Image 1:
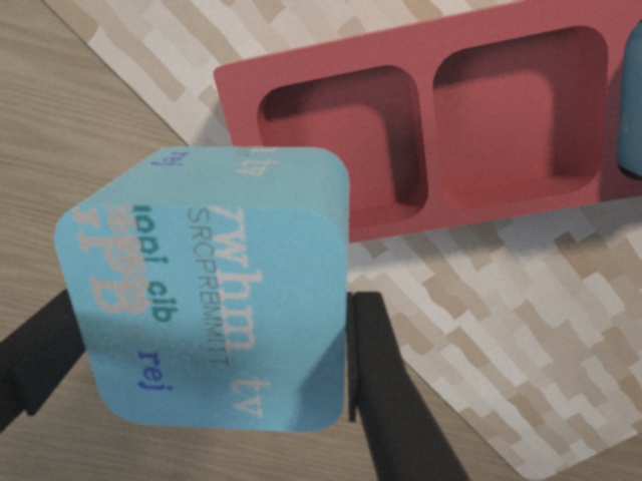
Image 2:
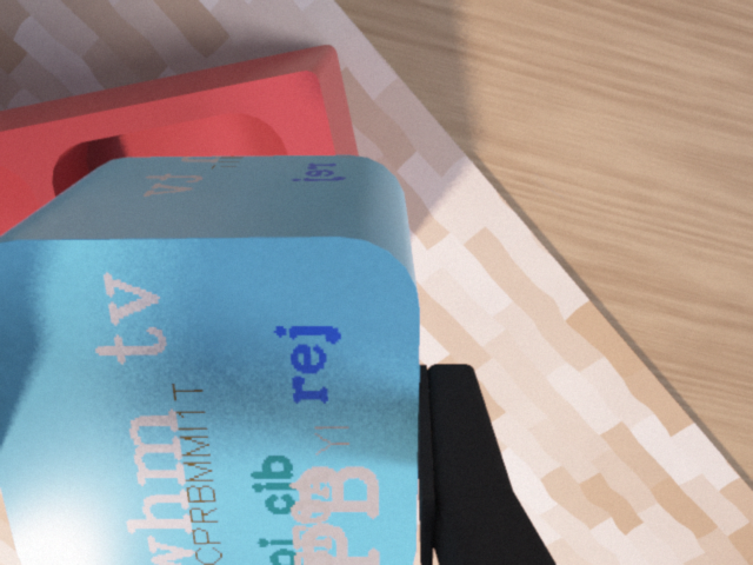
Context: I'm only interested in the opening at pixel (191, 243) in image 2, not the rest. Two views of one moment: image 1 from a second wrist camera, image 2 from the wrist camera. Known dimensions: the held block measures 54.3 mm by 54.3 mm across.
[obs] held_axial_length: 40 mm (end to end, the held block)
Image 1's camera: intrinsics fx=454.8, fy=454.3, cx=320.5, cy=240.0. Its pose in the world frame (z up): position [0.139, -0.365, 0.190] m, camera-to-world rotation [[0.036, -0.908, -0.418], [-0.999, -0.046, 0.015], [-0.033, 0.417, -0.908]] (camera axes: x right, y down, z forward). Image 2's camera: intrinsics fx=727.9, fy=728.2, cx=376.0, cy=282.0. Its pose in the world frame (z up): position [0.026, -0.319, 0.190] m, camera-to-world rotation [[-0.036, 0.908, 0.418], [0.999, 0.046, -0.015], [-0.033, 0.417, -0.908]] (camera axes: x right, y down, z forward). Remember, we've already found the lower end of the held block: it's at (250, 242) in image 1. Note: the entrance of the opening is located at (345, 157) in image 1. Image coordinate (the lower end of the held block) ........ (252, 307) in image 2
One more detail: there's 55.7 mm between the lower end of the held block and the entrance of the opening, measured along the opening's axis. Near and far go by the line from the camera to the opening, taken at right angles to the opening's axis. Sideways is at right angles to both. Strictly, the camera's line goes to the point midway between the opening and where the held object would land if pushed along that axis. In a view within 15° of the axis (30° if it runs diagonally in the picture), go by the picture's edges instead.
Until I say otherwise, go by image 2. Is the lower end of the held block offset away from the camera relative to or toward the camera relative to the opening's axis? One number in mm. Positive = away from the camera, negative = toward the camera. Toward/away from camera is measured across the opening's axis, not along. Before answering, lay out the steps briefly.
Image 2: leading end at (252, 307), opening at (191, 243)
Image 1: leading end at (250, 242), opening at (345, 157)
Let g be the gap along the axis, d the offset away from image 2's camera, and s the offset to the right in image 2
s ≈ 17.4 mm
In image 2 it looks 3.3 mm out along the axis: 0.45 g + 0.89 d - 0.09 s = 3.3
In image 1 it looks 21.5 mm out along the axis: 0.25 g - 0.78 d - 0.58 s = 21.5
Solving: g = 55.6 mm, d = -22.7 mm
Answer: -22.7
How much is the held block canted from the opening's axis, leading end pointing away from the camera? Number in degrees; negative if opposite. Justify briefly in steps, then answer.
Leading end at (252, 307)
30 mm back along its center line: (218, 398)
If it were straight, that would be at (211, 404)
The difference has a component of 8.0 px toward the camera
At about 5.99 px/mm, that's 8.0 / 5.99 = 1.3 mm
Its rear end leans asin(1.3 / 30) = 2° that way, so its leading end points away from the camera
Answer: +2
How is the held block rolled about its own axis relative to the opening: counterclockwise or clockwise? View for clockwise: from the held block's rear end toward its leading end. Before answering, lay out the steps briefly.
Across its leading end, its midline runs from (99, 309) to (405, 306)
Matched to the opening, that would run from (106, 334) to (403, 280)
So it's rolled about 11° clockwise
Answer: clockwise
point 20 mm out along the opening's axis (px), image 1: (345, 172)
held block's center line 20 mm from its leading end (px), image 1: (233, 280)
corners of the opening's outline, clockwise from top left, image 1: (249, 92), (415, 58), (431, 216), (286, 240)
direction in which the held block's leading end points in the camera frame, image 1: [0.07, -0.44, 0.89]
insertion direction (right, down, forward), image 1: [0.03, -0.42, 0.91]
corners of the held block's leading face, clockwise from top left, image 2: (72, 157), (406, 154), (404, 434), (121, 437)
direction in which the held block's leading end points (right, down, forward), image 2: [0.00, -0.39, 0.92]
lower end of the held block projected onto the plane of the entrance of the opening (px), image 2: (294, 206)
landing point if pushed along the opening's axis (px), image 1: (275, 182)
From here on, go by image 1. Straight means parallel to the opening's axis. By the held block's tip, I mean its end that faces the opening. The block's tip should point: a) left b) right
a
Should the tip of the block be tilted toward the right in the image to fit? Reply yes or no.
no
